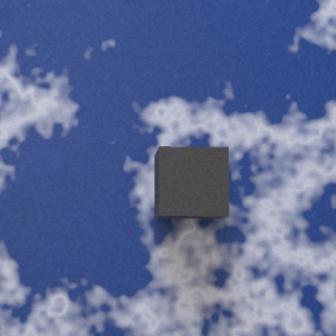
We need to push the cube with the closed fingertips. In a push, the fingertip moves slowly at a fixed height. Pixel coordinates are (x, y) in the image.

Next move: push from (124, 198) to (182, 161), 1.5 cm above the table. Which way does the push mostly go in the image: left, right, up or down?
right

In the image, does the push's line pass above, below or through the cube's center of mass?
Above it

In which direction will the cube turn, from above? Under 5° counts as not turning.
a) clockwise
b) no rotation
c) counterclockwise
a
